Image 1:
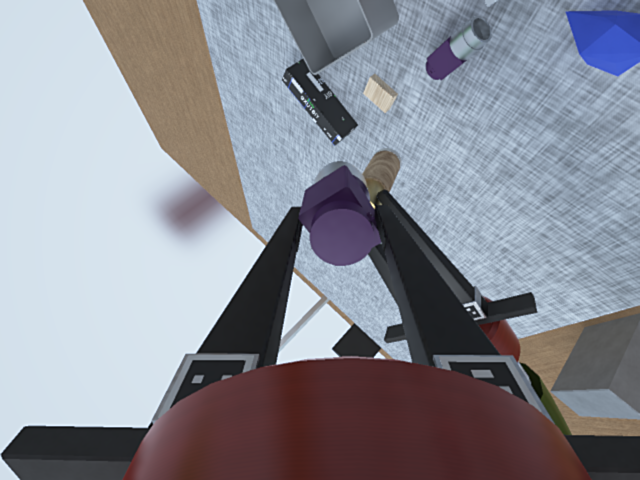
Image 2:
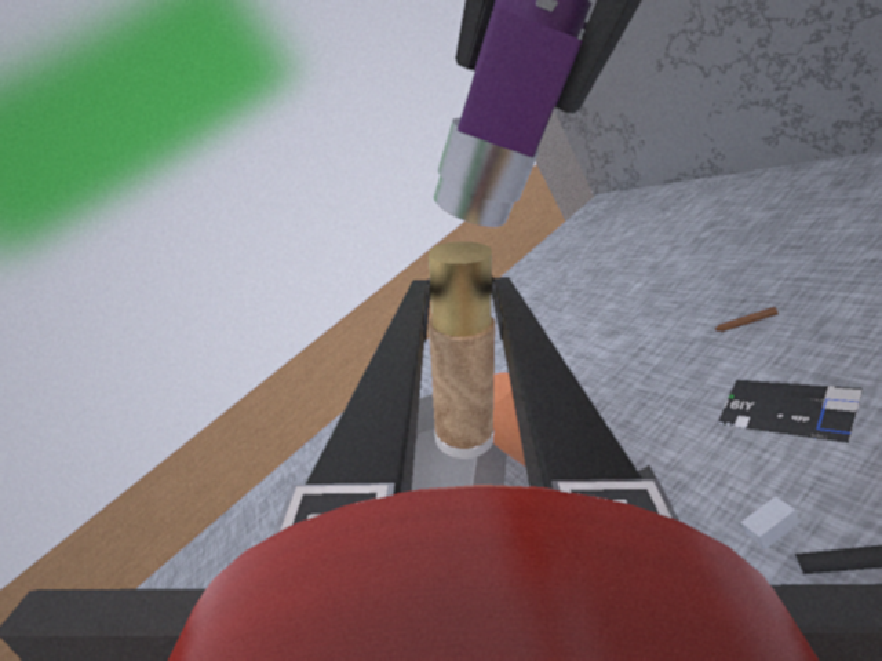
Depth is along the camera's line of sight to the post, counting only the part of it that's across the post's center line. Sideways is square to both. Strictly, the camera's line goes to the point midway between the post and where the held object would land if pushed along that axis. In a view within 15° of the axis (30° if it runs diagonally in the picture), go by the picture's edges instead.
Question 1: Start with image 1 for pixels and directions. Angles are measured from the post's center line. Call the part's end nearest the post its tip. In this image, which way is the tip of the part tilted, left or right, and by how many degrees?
Left, 13 degrees
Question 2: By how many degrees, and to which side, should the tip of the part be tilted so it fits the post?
13° to the right
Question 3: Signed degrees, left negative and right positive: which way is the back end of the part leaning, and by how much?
+13°
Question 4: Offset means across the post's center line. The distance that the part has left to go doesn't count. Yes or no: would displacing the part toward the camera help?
No
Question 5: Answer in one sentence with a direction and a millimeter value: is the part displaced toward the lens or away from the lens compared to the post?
It is displaced 15 mm toward the lens.
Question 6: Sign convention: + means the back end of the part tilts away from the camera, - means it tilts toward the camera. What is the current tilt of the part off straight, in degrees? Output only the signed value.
-16
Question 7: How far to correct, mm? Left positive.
-21 mm
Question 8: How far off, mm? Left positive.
21 mm
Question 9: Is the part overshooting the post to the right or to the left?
left
